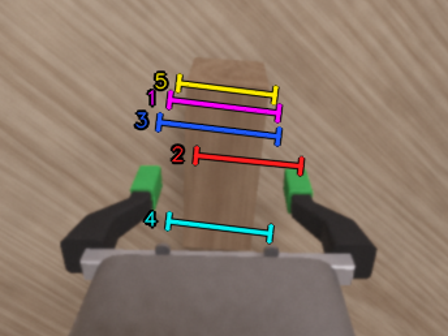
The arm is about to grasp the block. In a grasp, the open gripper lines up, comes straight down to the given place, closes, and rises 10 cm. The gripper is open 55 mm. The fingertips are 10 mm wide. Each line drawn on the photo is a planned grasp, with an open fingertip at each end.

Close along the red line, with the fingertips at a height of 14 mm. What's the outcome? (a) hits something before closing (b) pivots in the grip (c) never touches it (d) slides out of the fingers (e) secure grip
a
